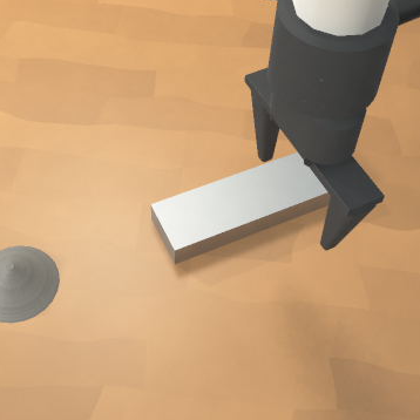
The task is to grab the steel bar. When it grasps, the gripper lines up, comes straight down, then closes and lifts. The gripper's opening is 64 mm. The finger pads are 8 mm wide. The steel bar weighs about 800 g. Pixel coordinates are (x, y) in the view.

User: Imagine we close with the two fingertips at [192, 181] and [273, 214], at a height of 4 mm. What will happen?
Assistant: A finger hits the steel bar on the way in.
